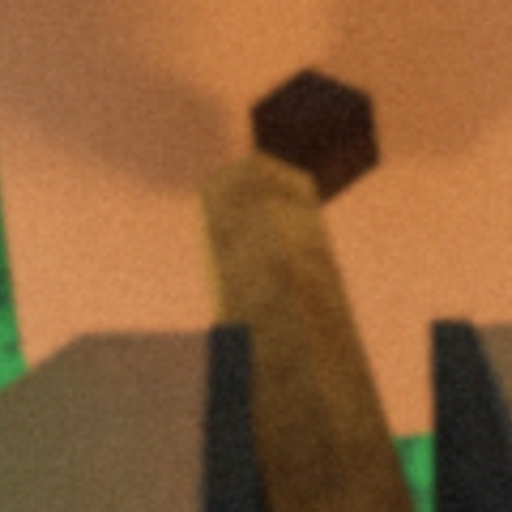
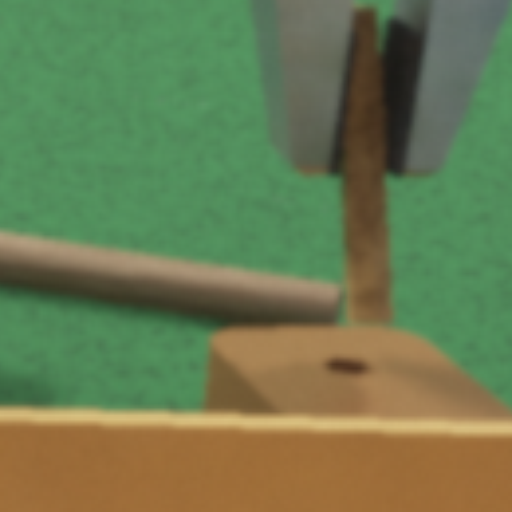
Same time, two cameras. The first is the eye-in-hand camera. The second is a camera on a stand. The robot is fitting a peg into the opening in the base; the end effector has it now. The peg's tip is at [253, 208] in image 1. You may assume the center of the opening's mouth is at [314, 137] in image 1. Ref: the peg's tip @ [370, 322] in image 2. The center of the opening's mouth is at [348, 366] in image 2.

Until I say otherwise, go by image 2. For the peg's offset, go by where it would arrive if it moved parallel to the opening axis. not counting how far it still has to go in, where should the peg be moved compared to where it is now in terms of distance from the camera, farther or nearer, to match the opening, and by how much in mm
nearer, 3.8 mm
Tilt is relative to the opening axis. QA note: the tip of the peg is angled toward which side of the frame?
Right
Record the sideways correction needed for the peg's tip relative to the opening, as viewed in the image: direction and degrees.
Left, 10°
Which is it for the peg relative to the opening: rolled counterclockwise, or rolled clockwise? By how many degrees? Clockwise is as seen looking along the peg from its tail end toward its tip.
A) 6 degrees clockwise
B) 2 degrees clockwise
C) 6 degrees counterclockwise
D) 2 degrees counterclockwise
A
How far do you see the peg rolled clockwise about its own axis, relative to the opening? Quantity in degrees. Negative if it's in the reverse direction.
6
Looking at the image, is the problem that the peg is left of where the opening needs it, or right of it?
It's right of it.
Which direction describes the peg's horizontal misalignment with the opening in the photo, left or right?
Right
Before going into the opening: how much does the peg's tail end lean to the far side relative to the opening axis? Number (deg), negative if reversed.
9
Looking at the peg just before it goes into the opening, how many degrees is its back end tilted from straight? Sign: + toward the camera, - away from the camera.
-9°
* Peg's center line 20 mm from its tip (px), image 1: [297, 373]
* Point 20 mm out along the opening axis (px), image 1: [324, 216]
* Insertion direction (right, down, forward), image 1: [-0.02, -0.15, 0.99]
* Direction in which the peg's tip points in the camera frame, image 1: [-0.13, -0.35, 0.93]
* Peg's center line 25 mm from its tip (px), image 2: [363, 178]
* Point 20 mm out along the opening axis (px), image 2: [362, 255]
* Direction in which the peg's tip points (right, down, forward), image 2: [0.08, 0.99, 0.10]
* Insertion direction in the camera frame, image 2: [-0.05, 0.95, 0.30]
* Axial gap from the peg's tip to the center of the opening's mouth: 7.2 mm
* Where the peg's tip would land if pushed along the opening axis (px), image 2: [365, 361]
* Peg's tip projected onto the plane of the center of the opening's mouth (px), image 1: [252, 180]
